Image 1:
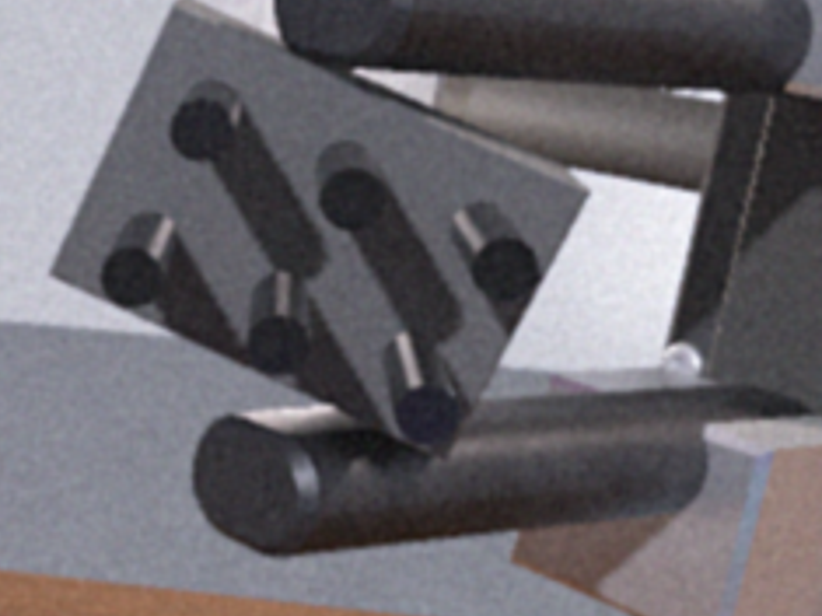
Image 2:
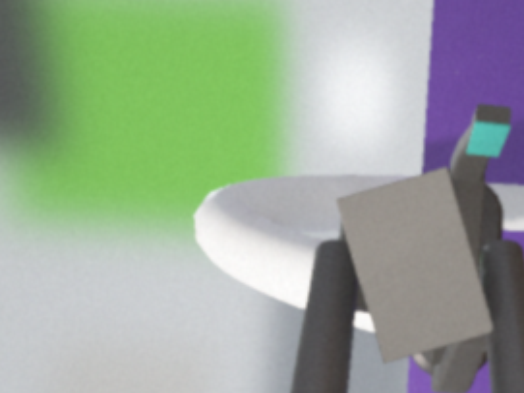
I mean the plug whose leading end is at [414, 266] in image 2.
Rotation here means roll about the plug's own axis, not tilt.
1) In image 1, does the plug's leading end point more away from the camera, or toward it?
toward

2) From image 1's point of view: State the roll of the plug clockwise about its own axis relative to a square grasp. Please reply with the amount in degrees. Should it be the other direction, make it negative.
16
